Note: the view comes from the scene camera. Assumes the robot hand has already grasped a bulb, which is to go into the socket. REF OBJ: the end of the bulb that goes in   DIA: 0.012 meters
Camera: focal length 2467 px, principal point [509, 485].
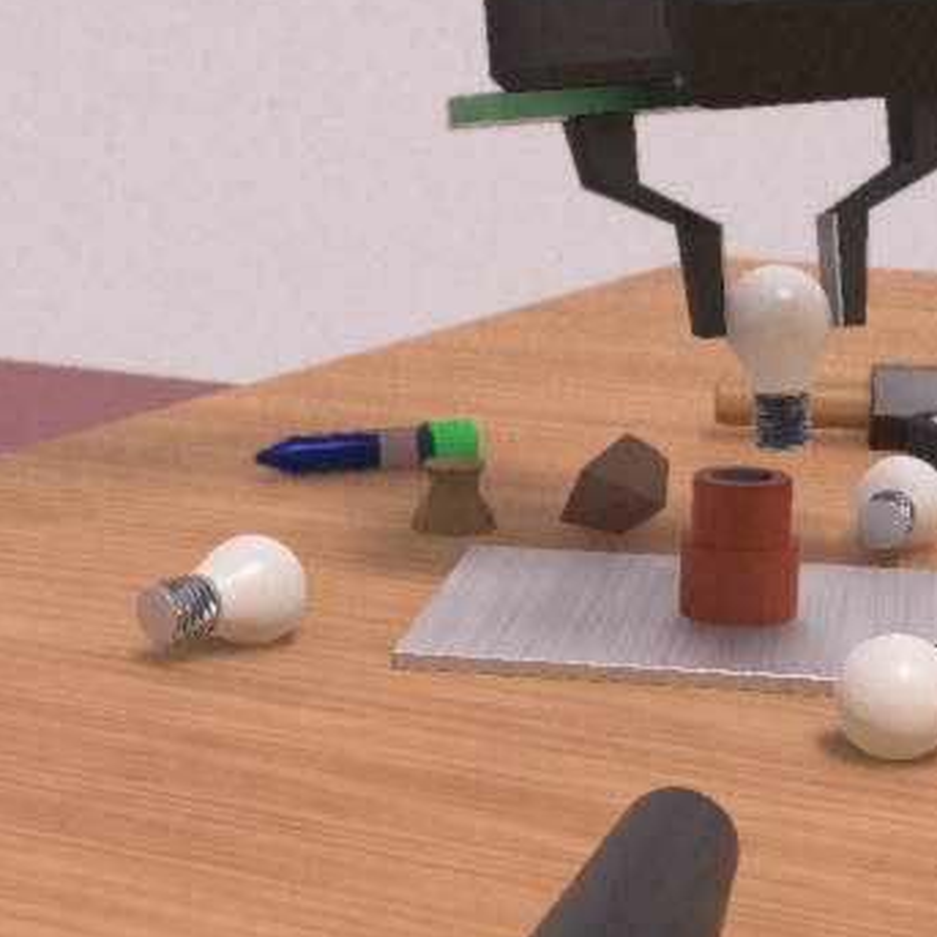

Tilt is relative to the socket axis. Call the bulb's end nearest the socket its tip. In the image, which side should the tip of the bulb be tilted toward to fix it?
Left
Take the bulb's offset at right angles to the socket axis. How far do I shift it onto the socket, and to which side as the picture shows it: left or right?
7.7 mm to the left
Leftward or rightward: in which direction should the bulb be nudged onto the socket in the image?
Leftward
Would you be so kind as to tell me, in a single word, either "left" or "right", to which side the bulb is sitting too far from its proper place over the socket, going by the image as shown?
right
